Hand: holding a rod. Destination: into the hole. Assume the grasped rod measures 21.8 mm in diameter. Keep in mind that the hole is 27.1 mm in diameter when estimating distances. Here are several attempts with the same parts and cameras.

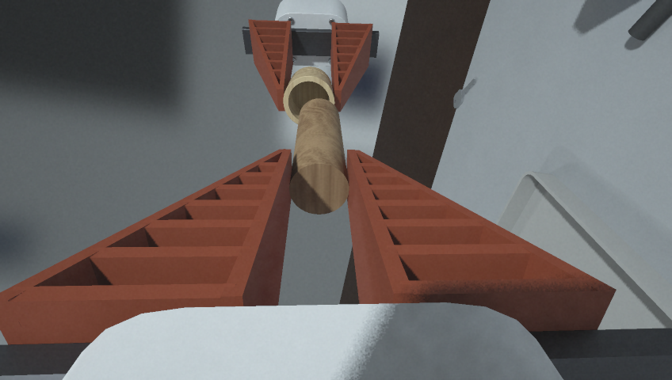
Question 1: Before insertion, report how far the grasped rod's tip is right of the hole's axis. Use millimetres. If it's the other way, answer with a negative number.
6.8

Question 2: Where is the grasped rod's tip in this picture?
(319, 118)

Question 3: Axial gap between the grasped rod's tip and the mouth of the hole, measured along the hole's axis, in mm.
Hard to tell from nearly end-on: probably 35 to 60 mm. A look from the side would settle it.

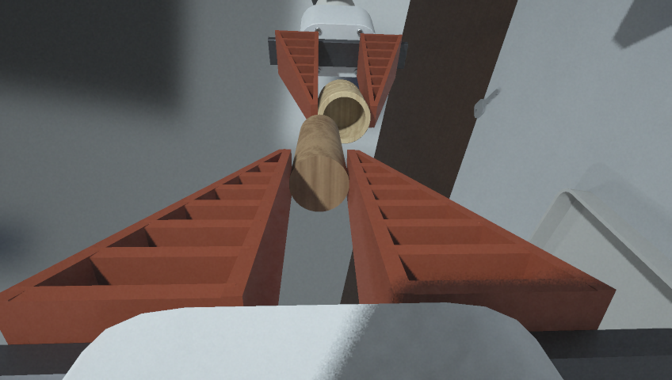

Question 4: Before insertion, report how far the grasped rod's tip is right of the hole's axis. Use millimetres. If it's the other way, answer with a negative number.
-15.6

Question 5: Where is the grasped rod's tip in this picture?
(319, 134)

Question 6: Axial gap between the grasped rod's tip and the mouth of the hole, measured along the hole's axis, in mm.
Hard to tell from nearly end-on: probably 21 to 45 mm. A look from the side would settle it.

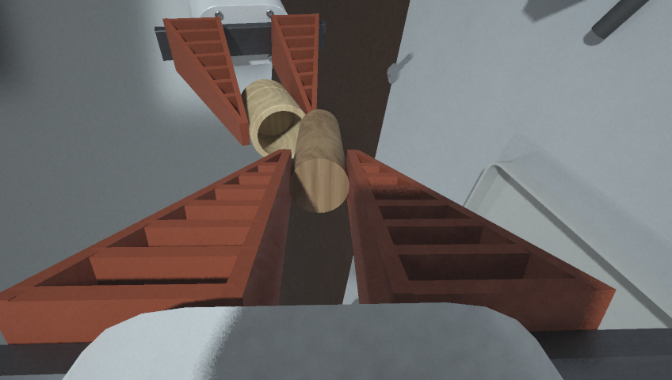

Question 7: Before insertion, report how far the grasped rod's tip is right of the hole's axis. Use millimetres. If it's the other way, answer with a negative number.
19.8

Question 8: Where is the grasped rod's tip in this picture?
(319, 129)

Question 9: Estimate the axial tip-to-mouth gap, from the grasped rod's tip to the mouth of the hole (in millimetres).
4.4

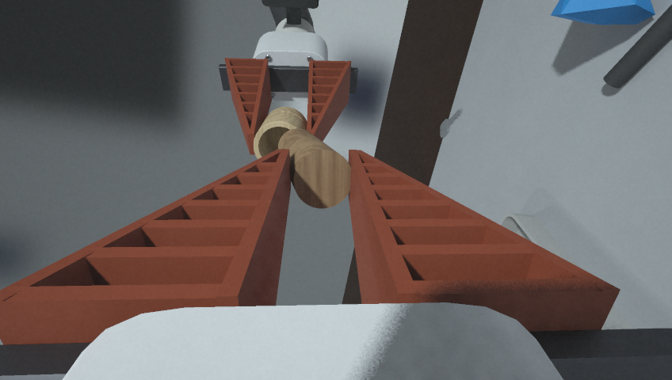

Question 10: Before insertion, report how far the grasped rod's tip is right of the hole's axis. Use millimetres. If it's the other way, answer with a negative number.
10.1

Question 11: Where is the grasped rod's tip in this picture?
(297, 148)

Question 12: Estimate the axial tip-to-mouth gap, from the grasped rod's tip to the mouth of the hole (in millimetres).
28.1
